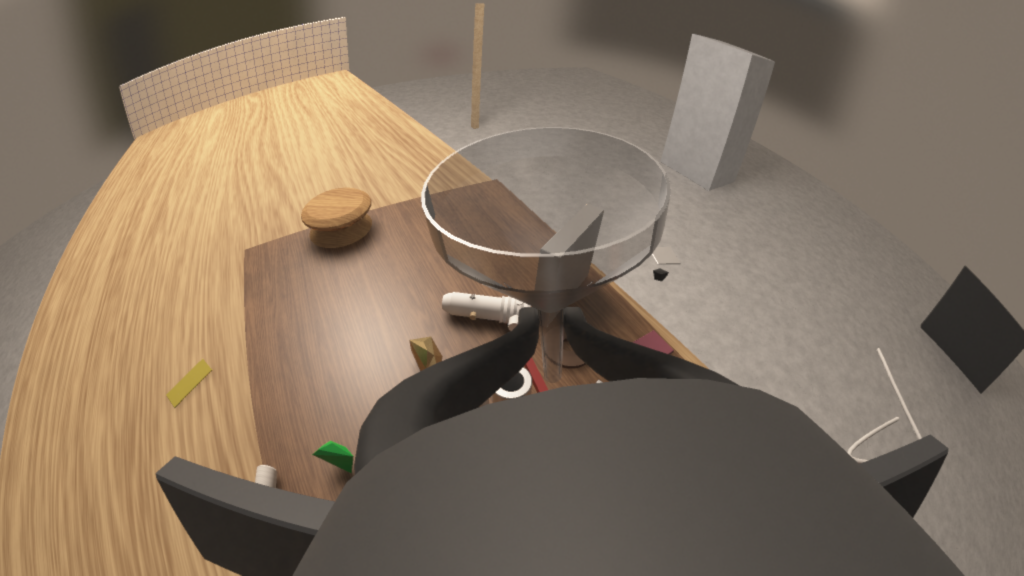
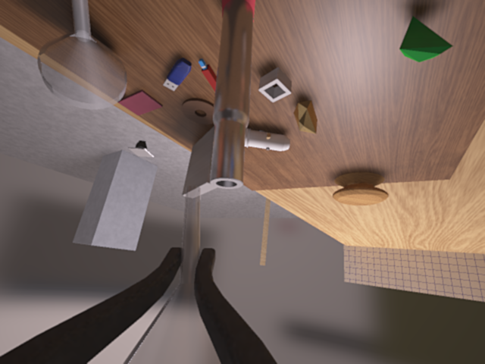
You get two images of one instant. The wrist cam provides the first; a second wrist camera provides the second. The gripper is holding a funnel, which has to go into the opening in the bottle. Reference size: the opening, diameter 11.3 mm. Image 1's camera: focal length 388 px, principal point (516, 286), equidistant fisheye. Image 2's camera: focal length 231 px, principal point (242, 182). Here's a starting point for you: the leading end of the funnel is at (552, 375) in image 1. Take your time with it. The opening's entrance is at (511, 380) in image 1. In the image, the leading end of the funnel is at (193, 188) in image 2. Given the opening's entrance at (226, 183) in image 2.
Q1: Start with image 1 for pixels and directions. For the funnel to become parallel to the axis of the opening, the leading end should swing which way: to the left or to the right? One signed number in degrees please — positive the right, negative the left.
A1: -5
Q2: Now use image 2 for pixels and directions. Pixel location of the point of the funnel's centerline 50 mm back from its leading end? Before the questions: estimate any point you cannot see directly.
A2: (189, 292)
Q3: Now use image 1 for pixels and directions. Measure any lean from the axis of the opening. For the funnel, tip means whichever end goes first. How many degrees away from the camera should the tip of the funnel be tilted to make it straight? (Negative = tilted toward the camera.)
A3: -3°
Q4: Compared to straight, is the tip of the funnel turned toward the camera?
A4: No
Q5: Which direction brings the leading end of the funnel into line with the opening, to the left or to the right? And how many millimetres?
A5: left, 17 mm
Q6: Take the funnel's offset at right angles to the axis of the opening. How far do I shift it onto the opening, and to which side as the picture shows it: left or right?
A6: 17 mm to the left
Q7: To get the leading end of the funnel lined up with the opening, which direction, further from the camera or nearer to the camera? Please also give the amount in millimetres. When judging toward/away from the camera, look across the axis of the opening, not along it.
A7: nearer, 2 mm
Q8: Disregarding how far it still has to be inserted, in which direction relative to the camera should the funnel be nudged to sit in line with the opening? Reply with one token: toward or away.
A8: toward
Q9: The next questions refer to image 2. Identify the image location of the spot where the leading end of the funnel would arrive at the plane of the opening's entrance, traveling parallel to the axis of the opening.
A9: (193, 182)
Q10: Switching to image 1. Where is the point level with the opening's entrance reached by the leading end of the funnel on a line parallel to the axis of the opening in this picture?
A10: (552, 379)
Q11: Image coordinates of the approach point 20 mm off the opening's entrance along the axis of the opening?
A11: (510, 352)
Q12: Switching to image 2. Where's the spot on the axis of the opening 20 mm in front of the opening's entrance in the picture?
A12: (223, 221)
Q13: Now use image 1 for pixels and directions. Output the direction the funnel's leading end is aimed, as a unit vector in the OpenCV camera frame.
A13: [0.09, 0.70, 0.71]
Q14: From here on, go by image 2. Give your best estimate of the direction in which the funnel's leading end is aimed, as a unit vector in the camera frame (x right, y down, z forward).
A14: [-0.04, -0.93, 0.37]
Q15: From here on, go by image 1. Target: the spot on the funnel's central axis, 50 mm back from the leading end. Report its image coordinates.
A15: (550, 294)
